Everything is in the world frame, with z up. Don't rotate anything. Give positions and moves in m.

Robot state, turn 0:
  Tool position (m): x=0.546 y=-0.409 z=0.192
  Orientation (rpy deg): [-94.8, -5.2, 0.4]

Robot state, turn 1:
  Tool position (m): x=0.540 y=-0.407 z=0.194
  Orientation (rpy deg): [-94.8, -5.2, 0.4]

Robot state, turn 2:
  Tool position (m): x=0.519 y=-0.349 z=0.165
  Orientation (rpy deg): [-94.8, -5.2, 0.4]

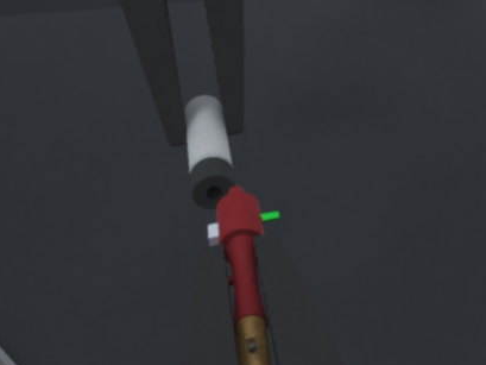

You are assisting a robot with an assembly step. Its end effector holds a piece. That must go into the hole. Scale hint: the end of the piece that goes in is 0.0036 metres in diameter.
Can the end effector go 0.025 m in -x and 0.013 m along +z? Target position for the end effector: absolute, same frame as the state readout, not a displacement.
x=0.494 y=-0.349 z=0.178
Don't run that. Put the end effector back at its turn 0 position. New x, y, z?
x=0.546 y=-0.409 z=0.192
